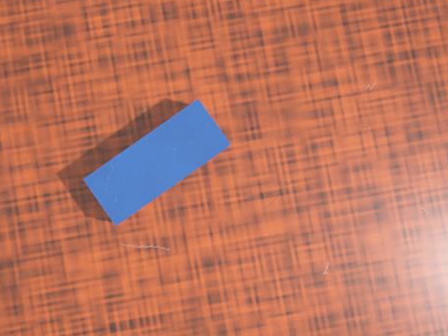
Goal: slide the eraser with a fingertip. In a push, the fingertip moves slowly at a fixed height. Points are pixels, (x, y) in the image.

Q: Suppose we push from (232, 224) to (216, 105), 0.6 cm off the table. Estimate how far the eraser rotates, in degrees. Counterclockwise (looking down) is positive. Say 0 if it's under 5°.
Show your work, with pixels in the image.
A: In the image, it goes mostly up.
The center of mass is at (157, 163).
The push's line passes right of the center of mass.
Pushing up, right of the center of mass, turns it counterclockwise.
Answer: 42
